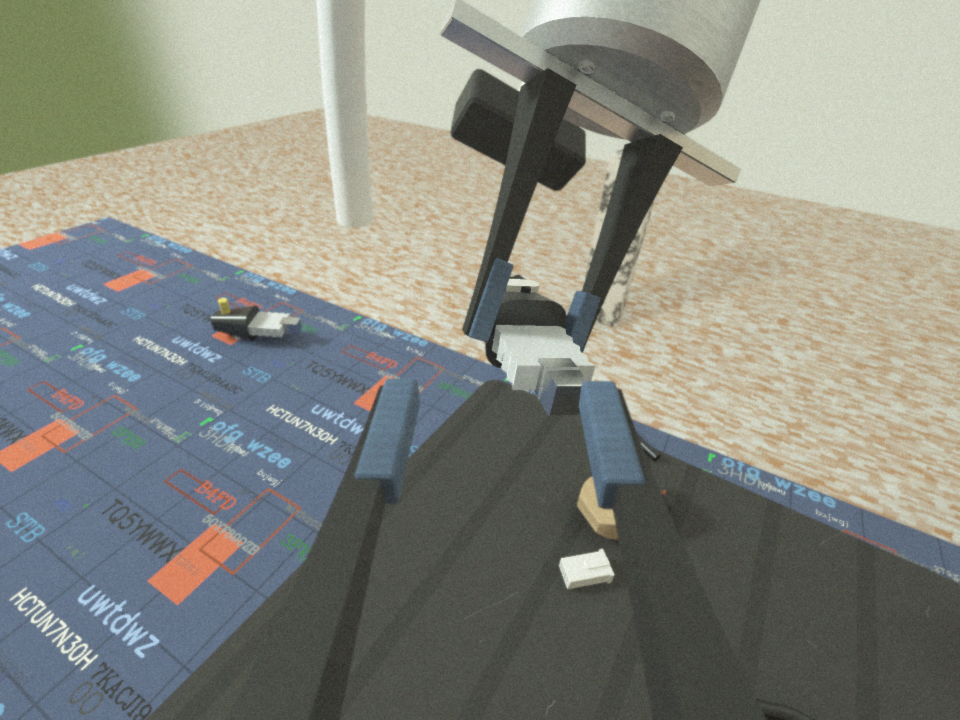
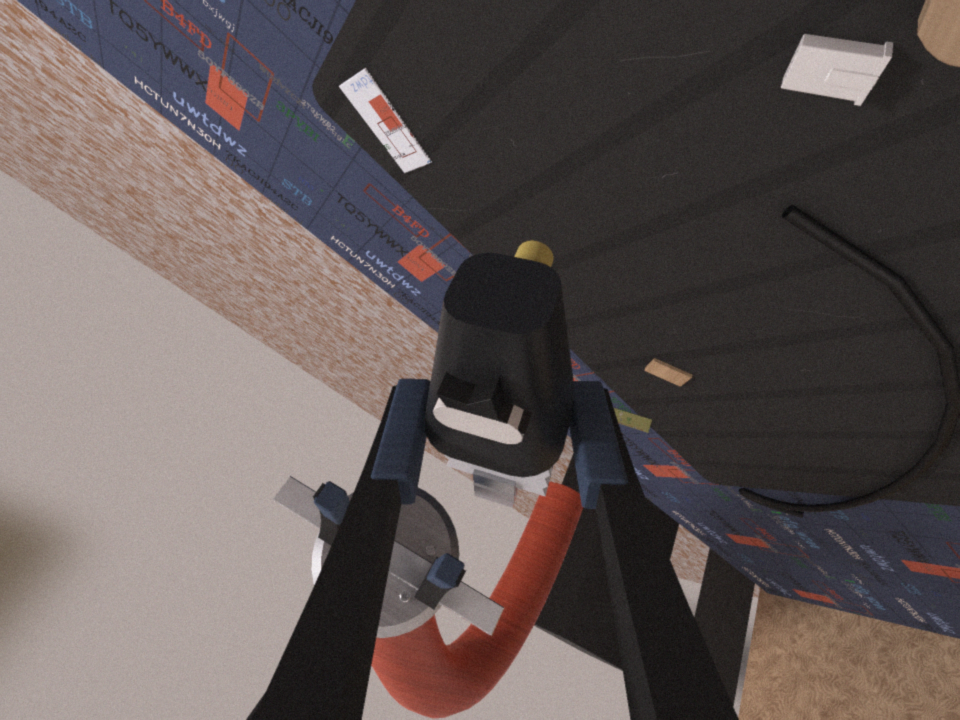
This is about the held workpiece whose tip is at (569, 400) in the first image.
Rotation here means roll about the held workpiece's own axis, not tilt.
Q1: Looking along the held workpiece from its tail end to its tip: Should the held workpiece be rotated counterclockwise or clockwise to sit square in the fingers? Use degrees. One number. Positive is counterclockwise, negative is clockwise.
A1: 17
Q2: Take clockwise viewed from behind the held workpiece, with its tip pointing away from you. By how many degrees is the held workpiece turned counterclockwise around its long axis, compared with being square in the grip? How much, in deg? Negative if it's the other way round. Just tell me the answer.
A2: -17
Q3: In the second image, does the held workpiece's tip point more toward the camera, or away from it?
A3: away
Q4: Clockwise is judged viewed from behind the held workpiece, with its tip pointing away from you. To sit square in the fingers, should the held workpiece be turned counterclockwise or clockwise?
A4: counterclockwise
